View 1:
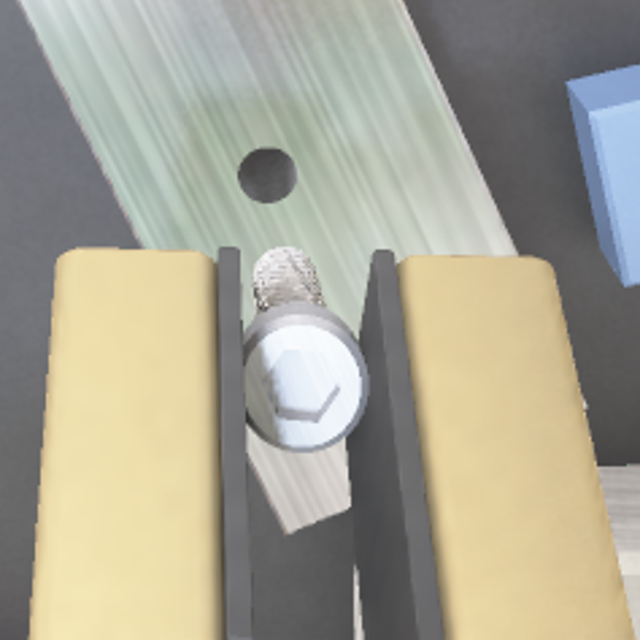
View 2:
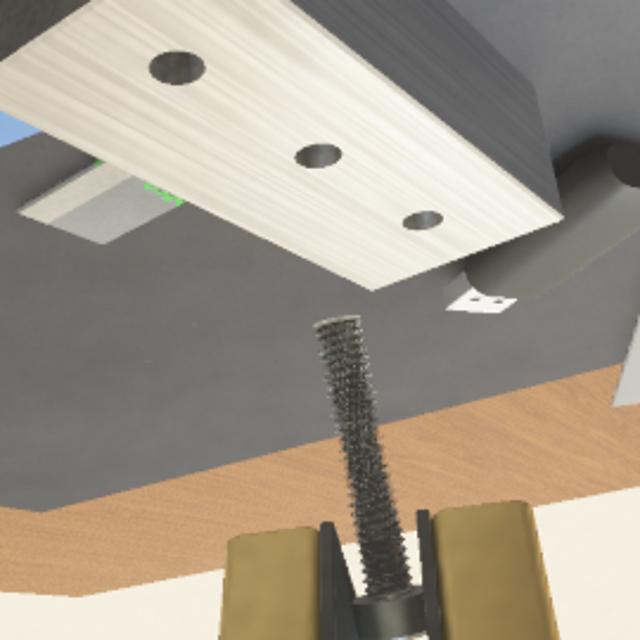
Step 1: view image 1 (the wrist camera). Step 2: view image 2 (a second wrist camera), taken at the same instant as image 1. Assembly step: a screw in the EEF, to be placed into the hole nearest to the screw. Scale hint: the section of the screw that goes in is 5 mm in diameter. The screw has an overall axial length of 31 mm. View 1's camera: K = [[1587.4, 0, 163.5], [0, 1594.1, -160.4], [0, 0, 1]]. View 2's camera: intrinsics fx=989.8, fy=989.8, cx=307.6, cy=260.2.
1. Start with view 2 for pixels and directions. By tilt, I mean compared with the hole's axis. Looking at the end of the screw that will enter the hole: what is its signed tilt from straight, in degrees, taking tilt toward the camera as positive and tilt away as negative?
15°
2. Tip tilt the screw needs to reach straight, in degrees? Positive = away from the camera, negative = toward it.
+15°
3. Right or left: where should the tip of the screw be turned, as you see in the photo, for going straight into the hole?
right
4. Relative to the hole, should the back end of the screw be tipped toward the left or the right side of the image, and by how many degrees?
Toward the left side, 5 degrees
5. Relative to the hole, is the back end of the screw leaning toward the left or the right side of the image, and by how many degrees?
Toward the right side, 5 degrees
